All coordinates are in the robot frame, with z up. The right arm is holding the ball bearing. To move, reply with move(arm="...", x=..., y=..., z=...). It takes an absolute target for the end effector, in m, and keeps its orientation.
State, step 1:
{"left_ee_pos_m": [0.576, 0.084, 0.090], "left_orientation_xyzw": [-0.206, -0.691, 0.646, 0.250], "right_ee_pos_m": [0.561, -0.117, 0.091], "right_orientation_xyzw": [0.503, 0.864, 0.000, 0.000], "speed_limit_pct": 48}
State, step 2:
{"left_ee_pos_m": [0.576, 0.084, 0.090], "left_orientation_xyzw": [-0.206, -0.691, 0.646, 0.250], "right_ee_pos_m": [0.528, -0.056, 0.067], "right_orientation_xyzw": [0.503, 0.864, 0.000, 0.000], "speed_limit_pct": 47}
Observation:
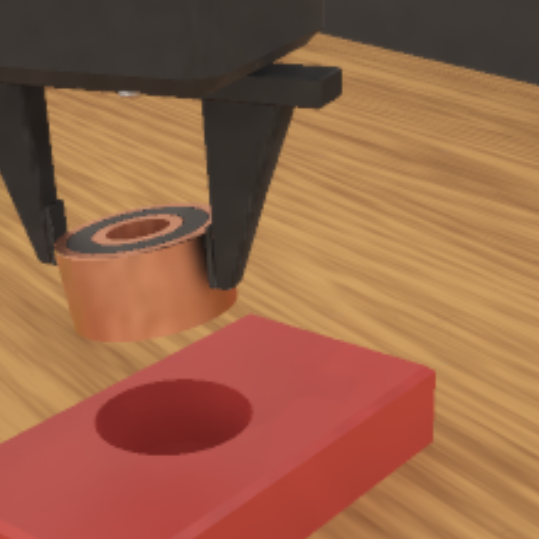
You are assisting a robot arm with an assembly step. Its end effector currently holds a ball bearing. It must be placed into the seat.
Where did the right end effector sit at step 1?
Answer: [0.561, -0.117, 0.091]
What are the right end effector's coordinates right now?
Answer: [0.528, -0.056, 0.067]
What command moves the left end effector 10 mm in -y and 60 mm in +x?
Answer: move(arm="left", x=0.636, y=0.074, z=0.090)
